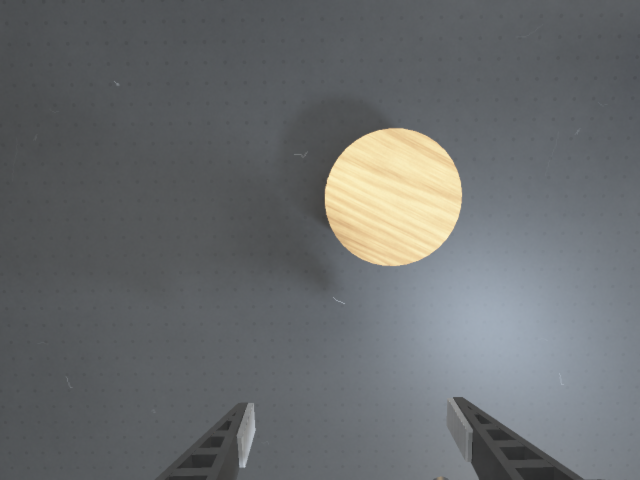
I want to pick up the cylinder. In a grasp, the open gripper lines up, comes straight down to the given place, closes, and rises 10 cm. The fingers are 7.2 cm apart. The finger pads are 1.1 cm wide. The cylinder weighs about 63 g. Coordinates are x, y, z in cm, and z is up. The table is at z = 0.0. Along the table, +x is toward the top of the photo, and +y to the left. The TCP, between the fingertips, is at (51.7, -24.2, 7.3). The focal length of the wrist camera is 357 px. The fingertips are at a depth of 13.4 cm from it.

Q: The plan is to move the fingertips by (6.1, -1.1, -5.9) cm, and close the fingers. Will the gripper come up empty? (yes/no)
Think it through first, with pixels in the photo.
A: Open fingertips: (293, 235) and (433, 231)
Their height above the table: 1.4 cm
Way in: a finger hits the cylinder at (448, 225).
Answer: yes

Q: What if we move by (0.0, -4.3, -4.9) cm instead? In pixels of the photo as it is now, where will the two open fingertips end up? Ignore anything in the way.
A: (355, 356) and (497, 352)

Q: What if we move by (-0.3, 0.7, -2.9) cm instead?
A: (252, 383) and (409, 378)

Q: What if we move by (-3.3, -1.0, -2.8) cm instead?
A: (288, 445) and (443, 441)

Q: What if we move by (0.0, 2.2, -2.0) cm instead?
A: (212, 387) and (378, 382)
